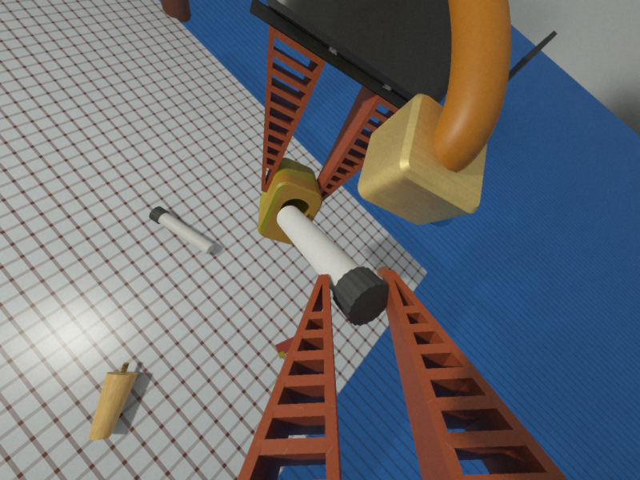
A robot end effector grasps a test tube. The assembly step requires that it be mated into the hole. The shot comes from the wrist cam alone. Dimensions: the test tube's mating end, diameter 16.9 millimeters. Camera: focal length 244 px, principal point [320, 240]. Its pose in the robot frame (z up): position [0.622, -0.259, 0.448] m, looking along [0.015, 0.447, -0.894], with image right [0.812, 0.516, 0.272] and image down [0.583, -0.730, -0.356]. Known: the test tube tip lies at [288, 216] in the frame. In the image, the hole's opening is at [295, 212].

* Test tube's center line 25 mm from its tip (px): [303, 233]
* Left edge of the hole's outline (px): [280, 213]
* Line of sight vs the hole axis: 33 degrees
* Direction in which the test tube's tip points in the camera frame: [-0.46, -0.46, 0.75]

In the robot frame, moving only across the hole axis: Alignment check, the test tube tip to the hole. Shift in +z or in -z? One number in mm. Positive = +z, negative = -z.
1

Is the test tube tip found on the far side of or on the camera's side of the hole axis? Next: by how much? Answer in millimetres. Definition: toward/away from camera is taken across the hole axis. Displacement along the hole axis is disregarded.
0 mm
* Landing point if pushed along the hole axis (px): [288, 212]
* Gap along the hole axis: 5 mm
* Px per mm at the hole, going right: 1.5

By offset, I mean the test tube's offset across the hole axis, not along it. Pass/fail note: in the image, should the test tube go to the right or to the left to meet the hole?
To the right

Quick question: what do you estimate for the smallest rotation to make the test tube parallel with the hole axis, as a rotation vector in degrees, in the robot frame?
[14, 0, -15]

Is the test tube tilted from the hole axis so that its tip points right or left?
Left

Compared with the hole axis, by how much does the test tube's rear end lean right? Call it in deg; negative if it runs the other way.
19

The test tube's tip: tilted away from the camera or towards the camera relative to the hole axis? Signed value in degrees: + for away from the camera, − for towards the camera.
8

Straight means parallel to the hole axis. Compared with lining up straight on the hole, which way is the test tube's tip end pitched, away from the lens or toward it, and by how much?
Away from the lens, 8°

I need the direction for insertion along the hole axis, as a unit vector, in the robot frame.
[-0.48, 0.73, -0.49]

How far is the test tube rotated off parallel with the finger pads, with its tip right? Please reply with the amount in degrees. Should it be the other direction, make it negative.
-27
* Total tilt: 21 degrees
